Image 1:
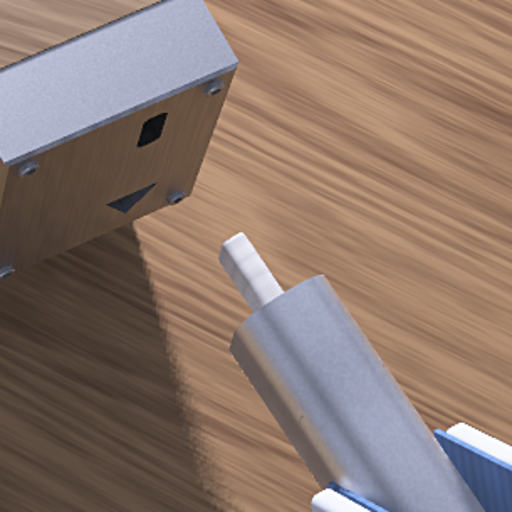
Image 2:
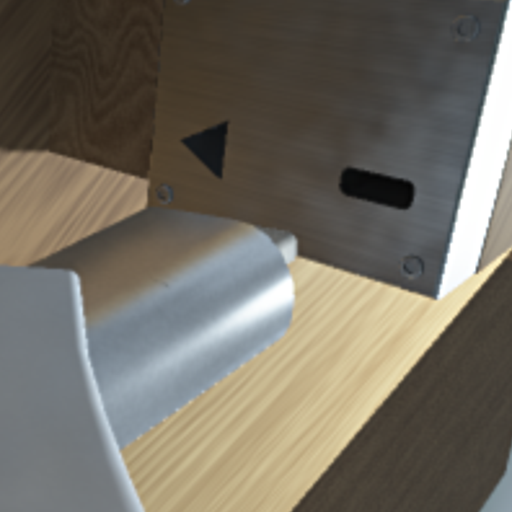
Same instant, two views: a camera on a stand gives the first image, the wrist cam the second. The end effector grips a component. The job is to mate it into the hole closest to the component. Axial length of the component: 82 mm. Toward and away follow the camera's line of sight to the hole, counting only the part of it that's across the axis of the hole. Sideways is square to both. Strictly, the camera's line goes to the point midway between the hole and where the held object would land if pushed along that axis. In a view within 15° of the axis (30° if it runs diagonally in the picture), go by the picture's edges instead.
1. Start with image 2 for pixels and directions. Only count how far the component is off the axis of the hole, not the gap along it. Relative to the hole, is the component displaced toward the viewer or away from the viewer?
Away from the viewer

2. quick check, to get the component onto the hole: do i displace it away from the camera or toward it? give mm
toward the camera, 8.4 mm

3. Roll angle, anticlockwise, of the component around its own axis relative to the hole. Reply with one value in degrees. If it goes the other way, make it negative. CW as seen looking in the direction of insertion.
8

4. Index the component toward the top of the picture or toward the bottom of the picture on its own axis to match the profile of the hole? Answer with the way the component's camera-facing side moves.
down

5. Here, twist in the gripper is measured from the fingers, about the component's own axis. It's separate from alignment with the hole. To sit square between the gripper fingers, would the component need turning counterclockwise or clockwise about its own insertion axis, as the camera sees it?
Clockwise

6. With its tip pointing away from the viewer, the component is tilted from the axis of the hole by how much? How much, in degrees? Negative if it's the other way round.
-6

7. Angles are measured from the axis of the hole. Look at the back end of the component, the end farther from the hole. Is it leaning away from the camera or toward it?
Away

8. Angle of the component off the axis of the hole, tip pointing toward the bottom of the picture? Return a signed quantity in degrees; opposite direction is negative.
-2

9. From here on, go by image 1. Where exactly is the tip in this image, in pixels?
[230, 245]

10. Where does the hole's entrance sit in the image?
[151, 130]

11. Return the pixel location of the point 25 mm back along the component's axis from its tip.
[298, 346]

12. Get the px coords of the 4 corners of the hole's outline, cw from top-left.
[144, 120], [168, 110], [159, 139], [135, 149]

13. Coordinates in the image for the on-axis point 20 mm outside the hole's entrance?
[197, 210]

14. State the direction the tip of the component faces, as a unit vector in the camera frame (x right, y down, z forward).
[-0.52, -0.81, 0.27]

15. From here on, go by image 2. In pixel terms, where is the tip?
[262, 240]

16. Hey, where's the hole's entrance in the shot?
[376, 188]

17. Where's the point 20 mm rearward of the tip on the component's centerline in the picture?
[190, 282]

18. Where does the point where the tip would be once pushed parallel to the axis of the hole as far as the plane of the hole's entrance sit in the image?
[336, 203]

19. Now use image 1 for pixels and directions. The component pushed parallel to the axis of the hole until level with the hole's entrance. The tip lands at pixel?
[167, 135]

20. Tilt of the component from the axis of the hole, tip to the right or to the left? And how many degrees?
4 deg left

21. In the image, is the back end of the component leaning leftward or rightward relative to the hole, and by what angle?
Rightward, 4°

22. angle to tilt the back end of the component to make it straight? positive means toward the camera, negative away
+5°

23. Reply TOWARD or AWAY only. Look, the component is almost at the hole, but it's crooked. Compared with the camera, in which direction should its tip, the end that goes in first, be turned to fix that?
AWAY
